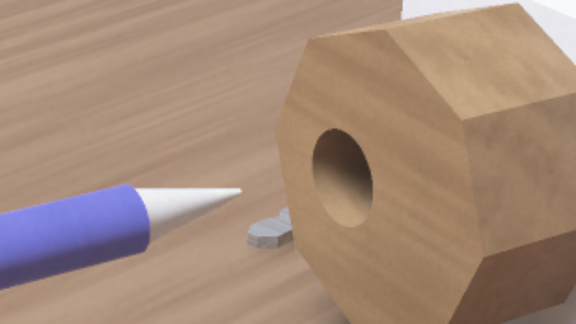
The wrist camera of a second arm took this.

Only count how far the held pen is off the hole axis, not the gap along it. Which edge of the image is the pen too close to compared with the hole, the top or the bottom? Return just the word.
top
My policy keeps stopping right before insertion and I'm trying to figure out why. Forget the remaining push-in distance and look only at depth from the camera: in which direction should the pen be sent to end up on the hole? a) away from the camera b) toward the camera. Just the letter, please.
a
